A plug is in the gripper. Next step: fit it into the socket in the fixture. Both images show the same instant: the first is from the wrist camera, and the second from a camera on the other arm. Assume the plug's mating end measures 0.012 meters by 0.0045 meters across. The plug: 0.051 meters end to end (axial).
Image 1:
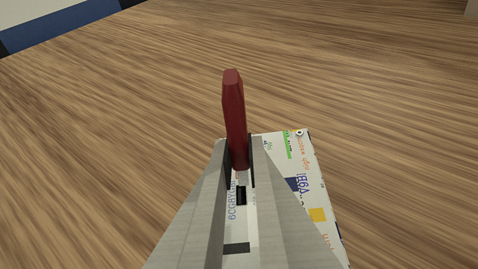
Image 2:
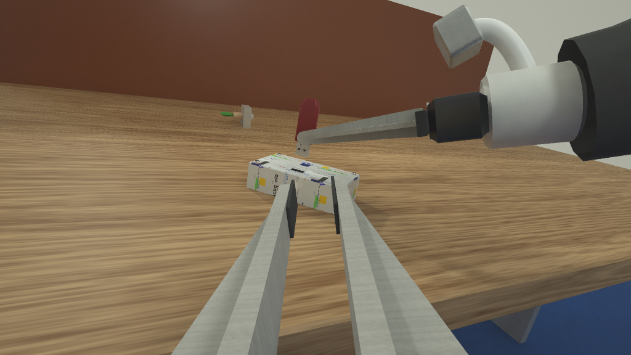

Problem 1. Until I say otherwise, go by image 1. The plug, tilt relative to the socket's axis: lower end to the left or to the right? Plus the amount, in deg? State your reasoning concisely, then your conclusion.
Lower end at [243, 175]
50 mm back along its center line: [230, 78]
If it were straight, that would be at [225, 77]
The difference has a component of 5.4 px to the right
At about 2.92 px/mm, that's 5.4 / 2.92 = 1.8 mm
Its back end leans asin(1.8 / 50) = 2° that way, so its lower end points to the left
Answer: left, 2 degrees
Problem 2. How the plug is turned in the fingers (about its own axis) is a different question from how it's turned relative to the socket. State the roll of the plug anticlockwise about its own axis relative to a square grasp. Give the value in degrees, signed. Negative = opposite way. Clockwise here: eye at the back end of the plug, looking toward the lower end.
0
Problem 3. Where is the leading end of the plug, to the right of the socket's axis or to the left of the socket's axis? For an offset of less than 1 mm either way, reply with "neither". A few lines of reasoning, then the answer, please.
Lower end at [243, 175], socket at [241, 194]
Gap along the axis ≈ 14.1 mm
Pushed straight in, it lands at [247, 195]
Its miss has a component of 5.9 px to the right
Scale that way ≈ 2.09 px/mm
Offset = 5.9 / 2.09 = 2.8 mm
Answer: right
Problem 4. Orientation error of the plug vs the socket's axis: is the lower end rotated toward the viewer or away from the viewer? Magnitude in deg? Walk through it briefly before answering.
Lower end at [243, 175]
50 mm back along its center line: [230, 78]
If it were straight, that would be at [225, 77]
The difference has a component of 1.4 px toward the viewer
At about 1.44 px/mm, that's 1.4 / 1.44 = 1.0 mm
Its back end leans asin(1.0 / 50) = 1° that way, so its lower end points away from the viewer
Answer: away, 1 degree
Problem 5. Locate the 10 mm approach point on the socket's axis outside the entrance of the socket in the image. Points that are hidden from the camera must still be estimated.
[238, 180]
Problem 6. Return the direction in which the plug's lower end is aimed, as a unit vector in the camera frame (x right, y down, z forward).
[0.10, 0.75, 0.65]
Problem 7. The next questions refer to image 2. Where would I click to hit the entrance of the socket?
[297, 170]
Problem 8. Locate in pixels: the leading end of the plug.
[301, 155]
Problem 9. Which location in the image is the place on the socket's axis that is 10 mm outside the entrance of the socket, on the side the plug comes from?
[298, 160]
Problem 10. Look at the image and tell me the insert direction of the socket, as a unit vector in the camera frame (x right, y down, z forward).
[-0.15, 0.94, 0.31]
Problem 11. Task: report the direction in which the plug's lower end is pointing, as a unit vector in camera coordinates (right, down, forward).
[-0.17, 0.95, 0.28]
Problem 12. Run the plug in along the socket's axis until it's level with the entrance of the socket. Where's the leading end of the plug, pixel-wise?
[299, 170]
